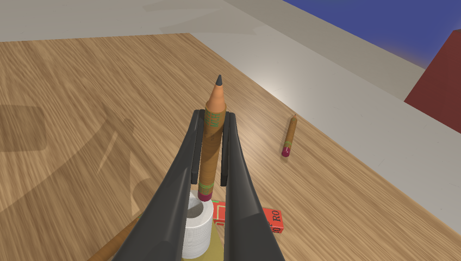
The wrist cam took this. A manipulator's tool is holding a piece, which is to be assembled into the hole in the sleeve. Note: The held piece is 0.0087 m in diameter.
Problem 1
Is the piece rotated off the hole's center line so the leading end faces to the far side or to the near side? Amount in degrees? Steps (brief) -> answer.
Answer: If it were straight, the piece would be seen about 37° from end-on
It's seen about 28° from end-on
Its rear end leans 37 - 28 = 9° to the near side, so its leading end points to the far side
=> 9° to the far side
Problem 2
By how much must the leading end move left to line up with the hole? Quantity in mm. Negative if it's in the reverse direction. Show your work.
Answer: Leading end at (204, 195), hole at (191, 207)
Gap along the axis ≈ 2.4 mm
Pushed straight in, it lands at (204, 198)
Its miss has a component of 13.0 px right
Scale that way ≈ 1.68 px/mm
Offset = 13.0 / 1.68 = 7.7 mm
=> +7.7
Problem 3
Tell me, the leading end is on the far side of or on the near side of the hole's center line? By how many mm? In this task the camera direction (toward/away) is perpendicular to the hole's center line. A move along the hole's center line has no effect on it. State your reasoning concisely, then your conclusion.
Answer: Leading end at (204, 195), hole at (191, 207)
Gap along the axis ≈ 2.4 mm
Pushed straight in, it lands at (204, 198)
Its miss has a component of 9.5 px to the far side
Scale that way ≈ 1.39 px/mm
Offset = 9.5 / 1.39 = 6.8 mm
=> 6.8 mm to the far side
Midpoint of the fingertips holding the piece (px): (214, 115)
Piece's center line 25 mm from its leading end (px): (207, 173)
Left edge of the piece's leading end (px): (199, 195)
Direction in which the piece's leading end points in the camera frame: [-0.13, 0.65, 0.75]
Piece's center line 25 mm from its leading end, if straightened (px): (206, 167)
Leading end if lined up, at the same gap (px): (191, 205)
